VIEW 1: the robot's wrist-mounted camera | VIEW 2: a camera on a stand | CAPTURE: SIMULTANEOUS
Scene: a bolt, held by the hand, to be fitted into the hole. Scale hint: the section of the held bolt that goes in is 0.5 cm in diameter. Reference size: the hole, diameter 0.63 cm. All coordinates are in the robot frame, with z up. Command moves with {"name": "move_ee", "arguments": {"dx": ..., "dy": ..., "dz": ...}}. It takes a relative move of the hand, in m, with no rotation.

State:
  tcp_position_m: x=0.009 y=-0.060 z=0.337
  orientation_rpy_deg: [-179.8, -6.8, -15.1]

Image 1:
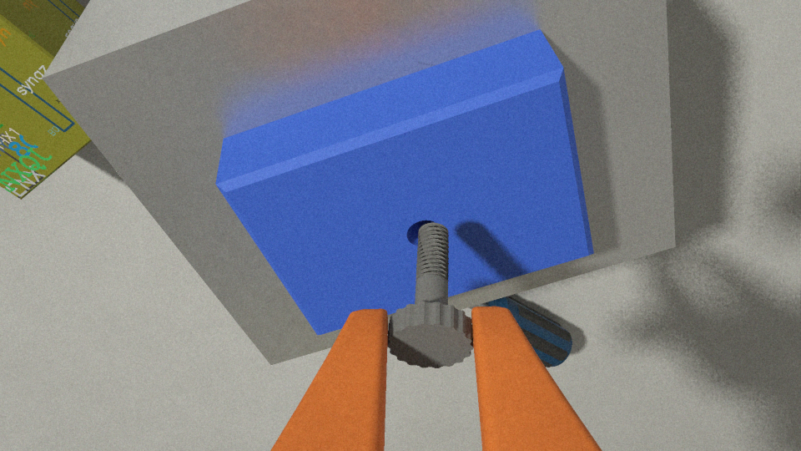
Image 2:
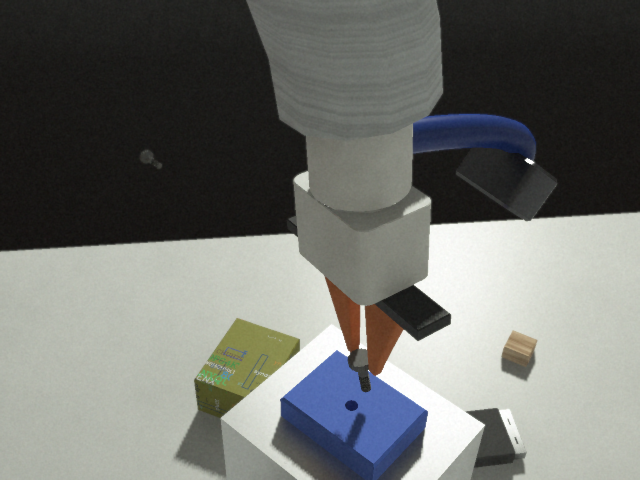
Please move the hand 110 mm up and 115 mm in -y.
{"name": "move_ee", "arguments": {"dx": 0.000, "dy": -0.115, "dz": 0.110}}

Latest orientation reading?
[-179.8, -6.8, -15.1]

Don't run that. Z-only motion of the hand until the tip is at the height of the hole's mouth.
{"name": "move_ee", "arguments": {"dx": 0.000, "dy": 0.000, "dz": -0.008}}
